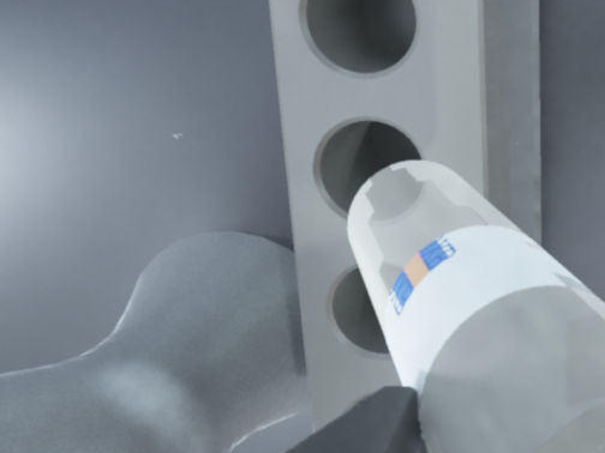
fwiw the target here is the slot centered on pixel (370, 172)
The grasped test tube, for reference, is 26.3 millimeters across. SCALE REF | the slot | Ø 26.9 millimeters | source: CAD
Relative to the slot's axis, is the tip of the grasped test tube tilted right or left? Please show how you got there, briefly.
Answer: Tip at (413, 221)
50 mm back along its center line: (478, 313)
If it were straight, that would be at (322, 336)
The difference has a component of 148.1 px right
At about 6.99 px/mm, that's 148.1 / 6.99 = 21.2 mm
Its back end leans asin(21.2 / 50) = 25° that way, so its tip points left
Answer: left
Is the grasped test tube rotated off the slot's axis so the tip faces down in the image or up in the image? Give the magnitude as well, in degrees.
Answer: down, 1 deg
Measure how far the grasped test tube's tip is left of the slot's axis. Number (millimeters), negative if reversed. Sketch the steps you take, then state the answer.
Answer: Tip at (413, 221), slot at (370, 172)
Gap along the axis ≈ 35.9 mm
Pushed straight in, it lands at (449, 175)
Its miss has a component of 78.8 px right
Scale that way ≈ 3.9 px/mm
Offset = 78.8 / 3.9 = 20.2 mm
Answer: -20.2
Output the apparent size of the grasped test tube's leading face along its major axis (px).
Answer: 117 px
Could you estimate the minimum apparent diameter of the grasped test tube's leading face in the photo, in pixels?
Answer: 107 px
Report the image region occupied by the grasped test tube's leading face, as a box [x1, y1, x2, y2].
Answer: [354, 165, 469, 274]
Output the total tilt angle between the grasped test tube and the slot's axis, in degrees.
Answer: 25 deg
